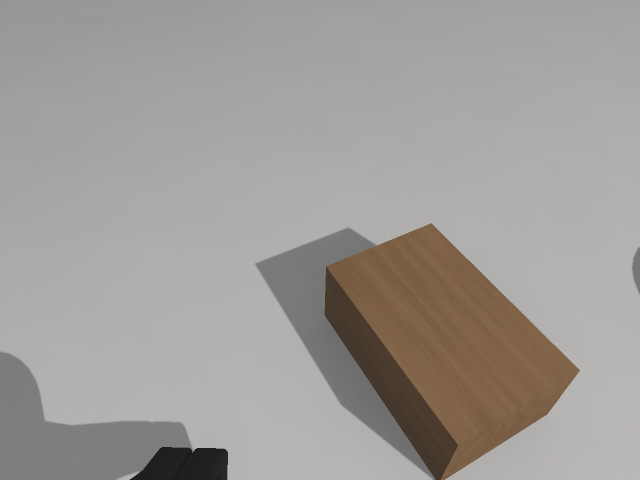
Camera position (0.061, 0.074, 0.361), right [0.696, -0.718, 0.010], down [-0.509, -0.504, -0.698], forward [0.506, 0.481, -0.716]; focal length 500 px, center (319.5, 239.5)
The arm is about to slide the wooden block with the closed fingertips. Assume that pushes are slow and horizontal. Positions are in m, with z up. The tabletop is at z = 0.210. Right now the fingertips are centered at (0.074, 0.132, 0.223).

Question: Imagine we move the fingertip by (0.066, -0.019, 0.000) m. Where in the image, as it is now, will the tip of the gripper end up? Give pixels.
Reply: (401, 354)

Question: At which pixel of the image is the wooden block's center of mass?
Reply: (434, 339)

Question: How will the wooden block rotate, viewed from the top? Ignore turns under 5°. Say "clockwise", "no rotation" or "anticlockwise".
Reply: no rotation
